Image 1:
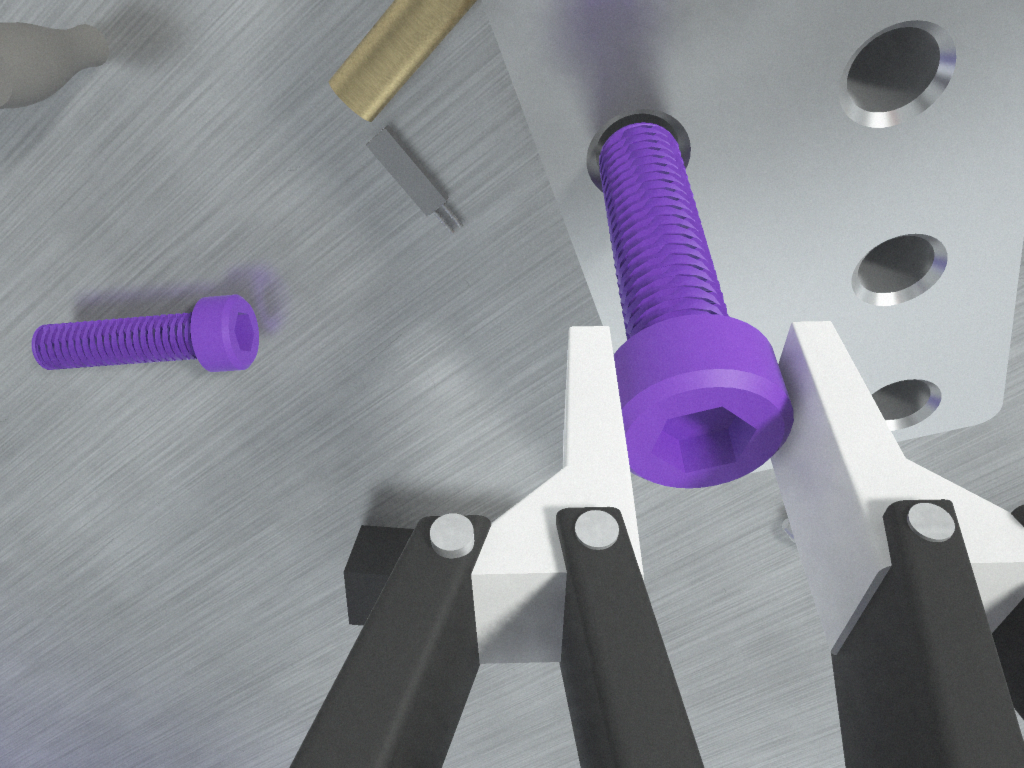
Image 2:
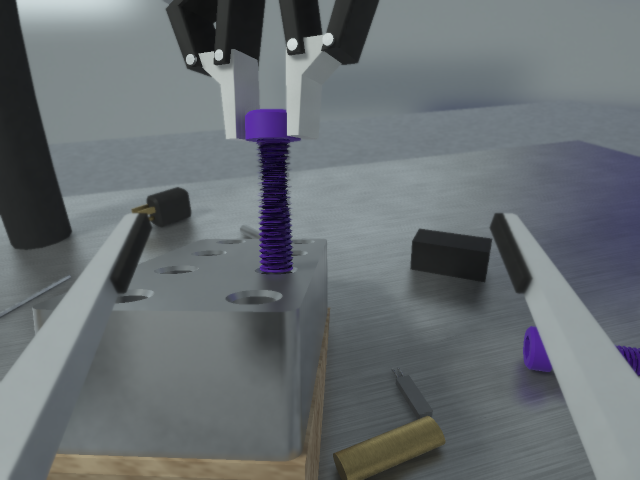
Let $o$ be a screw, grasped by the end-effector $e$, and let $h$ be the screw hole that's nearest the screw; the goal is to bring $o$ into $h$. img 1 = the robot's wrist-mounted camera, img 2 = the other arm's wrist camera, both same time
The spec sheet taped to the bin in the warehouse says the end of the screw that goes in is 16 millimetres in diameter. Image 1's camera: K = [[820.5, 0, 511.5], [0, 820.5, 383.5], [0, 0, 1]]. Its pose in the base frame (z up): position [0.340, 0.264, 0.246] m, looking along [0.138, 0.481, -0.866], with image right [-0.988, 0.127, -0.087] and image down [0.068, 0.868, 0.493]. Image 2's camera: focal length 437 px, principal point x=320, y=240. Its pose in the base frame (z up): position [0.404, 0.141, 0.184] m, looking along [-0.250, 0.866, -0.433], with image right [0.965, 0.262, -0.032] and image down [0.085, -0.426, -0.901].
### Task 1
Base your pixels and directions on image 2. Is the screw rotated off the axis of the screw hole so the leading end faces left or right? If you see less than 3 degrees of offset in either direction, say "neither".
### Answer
neither

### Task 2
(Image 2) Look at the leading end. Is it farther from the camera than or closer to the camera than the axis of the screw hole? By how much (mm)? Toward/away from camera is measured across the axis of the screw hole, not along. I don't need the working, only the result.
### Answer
0 mm
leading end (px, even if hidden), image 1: x=638, y=157
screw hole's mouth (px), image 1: x=638, y=157
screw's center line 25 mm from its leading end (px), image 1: x=656, y=235
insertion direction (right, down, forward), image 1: [-0.02, -0.73, 0.69]
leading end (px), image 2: x=276, y=269
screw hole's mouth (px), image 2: x=276, y=269
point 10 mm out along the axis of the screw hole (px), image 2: x=276, y=248
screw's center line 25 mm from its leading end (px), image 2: x=275, y=216
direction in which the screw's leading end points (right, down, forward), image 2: [0.01, 0.99, 0.13]
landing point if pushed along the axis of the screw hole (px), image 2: x=276, y=269
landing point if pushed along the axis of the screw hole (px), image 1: x=638, y=157

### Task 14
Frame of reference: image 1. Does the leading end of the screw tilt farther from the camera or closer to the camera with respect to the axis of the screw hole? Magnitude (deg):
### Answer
0 degrees
